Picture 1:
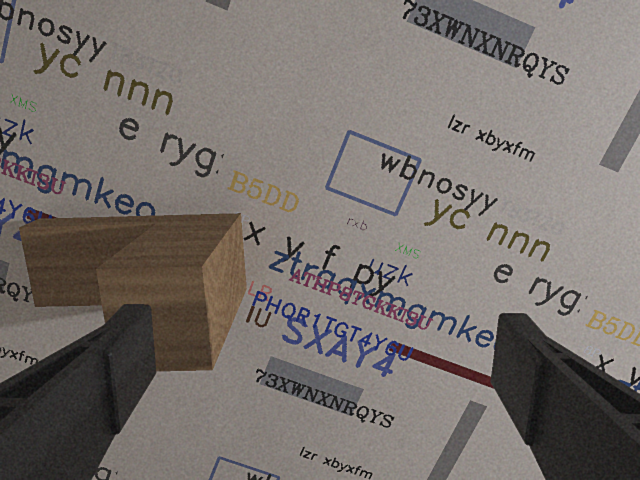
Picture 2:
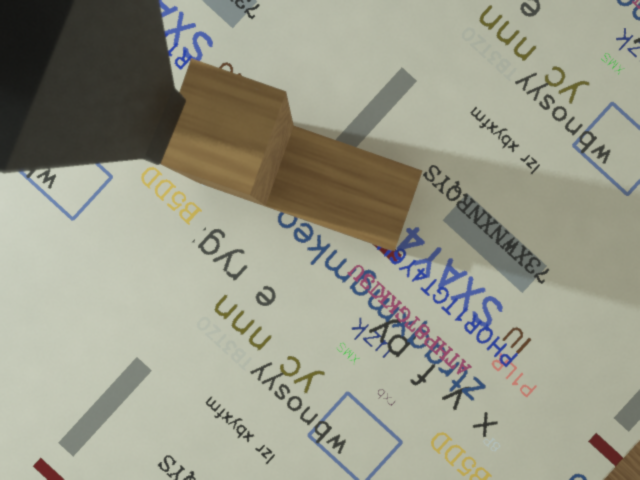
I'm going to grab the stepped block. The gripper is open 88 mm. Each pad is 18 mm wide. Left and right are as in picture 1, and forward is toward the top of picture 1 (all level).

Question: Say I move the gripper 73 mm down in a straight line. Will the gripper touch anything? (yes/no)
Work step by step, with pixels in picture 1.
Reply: Path of the gripper's tip: (323, 344) to (325, 256)
Height above the table: 108 mm to 35 mm
After 34 mm, a finger hits the stepped block at (165, 266).
Answer: yes
